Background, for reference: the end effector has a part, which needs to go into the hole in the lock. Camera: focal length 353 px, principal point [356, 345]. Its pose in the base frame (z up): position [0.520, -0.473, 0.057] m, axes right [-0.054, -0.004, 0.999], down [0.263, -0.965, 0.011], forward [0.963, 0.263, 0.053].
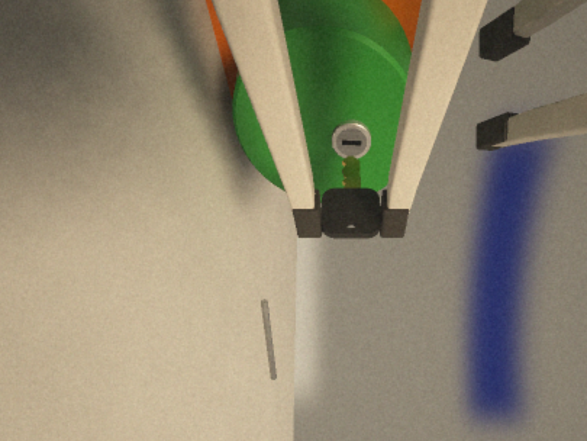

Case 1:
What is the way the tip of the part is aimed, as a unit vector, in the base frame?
[0.12, 0.99, 0.00]

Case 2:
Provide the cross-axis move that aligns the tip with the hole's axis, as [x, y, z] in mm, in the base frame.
[0.6, -0.1, 0.5]

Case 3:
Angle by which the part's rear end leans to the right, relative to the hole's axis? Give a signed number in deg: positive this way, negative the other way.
0

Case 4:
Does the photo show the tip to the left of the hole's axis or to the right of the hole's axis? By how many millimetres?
Left, 0.5 mm

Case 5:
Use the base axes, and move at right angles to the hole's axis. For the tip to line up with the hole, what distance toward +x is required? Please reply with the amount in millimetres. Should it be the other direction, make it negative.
+0.6

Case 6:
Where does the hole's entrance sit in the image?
[351, 142]

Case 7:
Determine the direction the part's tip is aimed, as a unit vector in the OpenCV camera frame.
[-0.01, -0.93, 0.38]

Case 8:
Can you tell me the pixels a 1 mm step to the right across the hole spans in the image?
2.1

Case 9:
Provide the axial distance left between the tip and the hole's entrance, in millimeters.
10.7 mm

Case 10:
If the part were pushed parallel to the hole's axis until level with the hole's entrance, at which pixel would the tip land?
[350, 141]

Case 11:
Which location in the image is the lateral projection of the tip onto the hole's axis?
[351, 159]

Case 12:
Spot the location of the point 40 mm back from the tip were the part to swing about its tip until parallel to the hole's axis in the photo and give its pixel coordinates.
[351, 227]
